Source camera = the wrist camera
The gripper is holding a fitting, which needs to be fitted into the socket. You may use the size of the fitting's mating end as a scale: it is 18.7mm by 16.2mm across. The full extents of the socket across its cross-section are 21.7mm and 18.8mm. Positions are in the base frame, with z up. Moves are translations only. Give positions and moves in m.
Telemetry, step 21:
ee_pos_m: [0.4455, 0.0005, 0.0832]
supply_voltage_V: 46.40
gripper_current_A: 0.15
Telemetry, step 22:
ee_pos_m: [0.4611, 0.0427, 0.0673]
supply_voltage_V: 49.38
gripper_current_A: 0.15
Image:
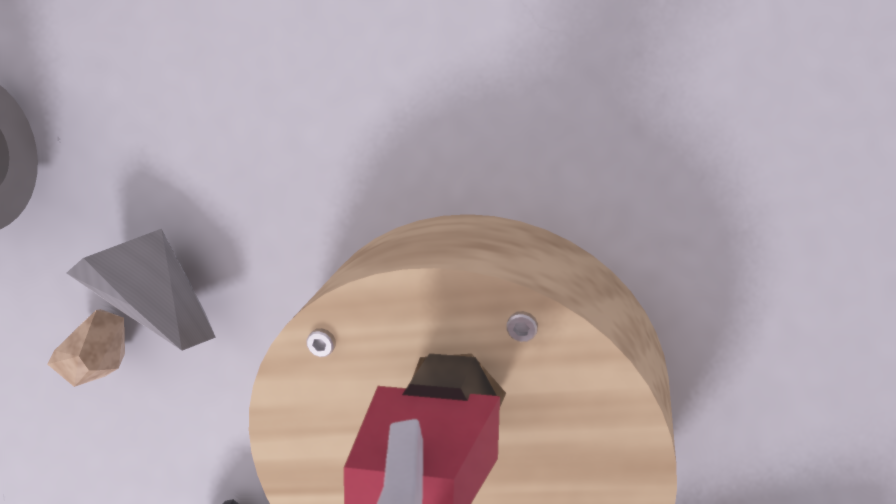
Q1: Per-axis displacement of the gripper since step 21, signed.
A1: [0.0156, 0.0422, -0.0159]

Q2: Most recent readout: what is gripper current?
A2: 0.15 A
